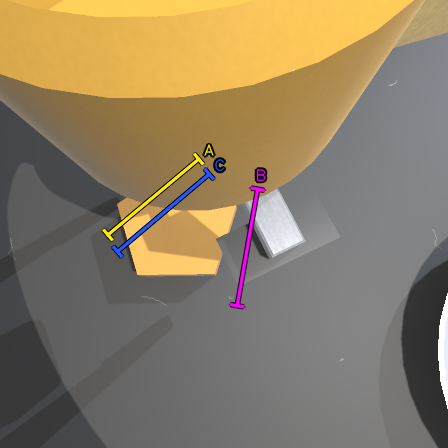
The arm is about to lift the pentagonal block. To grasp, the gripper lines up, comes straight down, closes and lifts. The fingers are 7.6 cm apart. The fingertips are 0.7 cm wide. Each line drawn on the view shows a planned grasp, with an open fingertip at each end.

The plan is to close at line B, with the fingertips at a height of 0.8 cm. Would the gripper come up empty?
Yes

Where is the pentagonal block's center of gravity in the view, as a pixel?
[179, 225]
